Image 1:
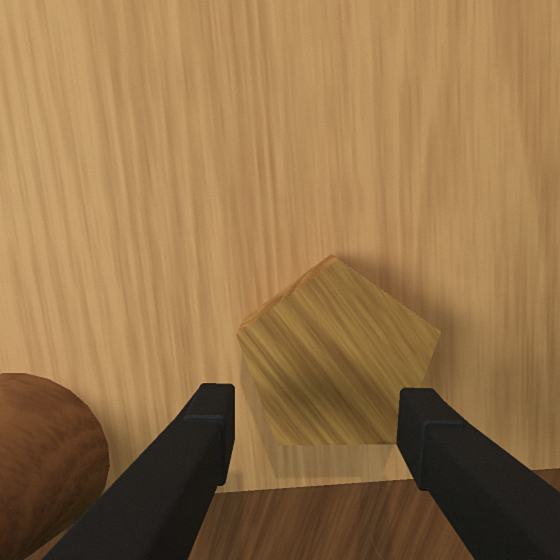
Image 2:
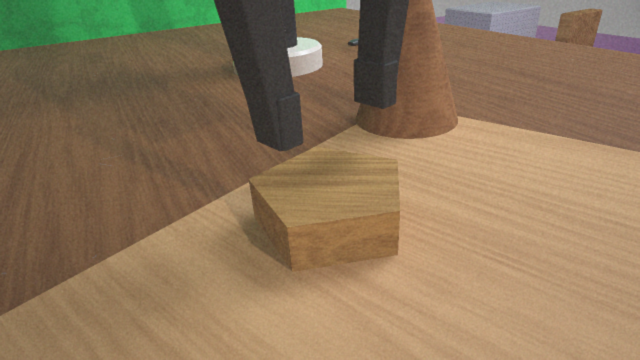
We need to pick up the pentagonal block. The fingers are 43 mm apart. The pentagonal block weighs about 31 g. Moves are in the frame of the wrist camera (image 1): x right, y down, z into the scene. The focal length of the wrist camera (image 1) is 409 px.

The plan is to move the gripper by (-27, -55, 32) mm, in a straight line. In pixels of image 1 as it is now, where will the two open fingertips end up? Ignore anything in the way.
(167, 222) and (292, 225)

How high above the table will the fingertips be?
1 mm

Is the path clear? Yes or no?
No

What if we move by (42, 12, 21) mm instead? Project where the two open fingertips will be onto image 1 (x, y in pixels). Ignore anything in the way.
(375, 429) and (511, 432)
